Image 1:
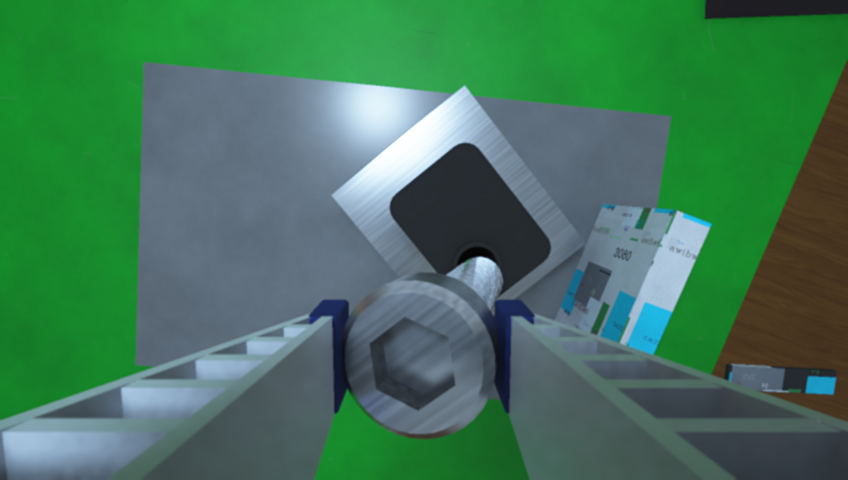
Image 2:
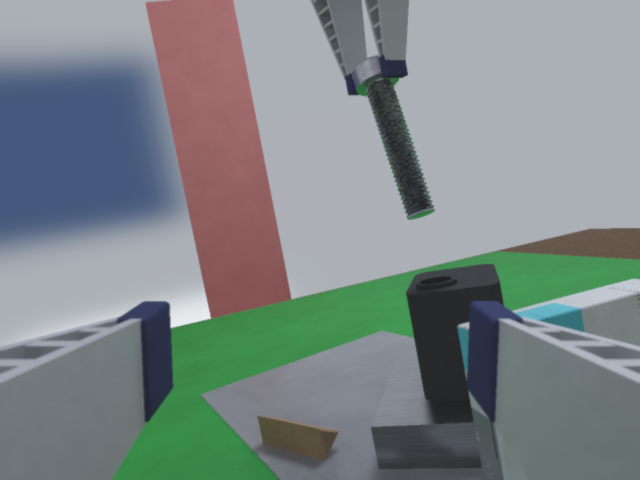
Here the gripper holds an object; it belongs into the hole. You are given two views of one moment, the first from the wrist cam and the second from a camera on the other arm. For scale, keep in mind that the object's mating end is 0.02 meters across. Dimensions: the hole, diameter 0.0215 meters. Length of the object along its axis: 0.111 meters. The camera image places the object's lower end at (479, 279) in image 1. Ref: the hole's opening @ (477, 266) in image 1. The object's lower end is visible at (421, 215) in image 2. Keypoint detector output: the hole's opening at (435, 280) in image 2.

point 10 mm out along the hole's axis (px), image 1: (479, 269)
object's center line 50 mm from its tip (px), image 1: (462, 301)
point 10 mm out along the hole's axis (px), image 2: (433, 265)
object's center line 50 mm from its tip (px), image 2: (398, 146)
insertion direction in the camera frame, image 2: [0.19, 0.98, 0.06]
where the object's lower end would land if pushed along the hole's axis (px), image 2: (432, 279)
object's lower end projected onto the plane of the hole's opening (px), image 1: (469, 262)
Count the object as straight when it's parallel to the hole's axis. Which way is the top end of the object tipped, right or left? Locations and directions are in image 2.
It's tipped left.
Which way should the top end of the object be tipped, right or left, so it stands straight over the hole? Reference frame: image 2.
It should be tipped right.
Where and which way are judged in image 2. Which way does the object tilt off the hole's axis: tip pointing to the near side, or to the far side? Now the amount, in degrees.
near side, 12 degrees
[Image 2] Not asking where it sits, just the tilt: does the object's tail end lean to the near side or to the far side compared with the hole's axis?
far side
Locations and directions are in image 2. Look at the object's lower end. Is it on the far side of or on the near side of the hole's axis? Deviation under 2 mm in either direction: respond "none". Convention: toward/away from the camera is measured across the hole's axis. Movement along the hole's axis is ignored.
far side
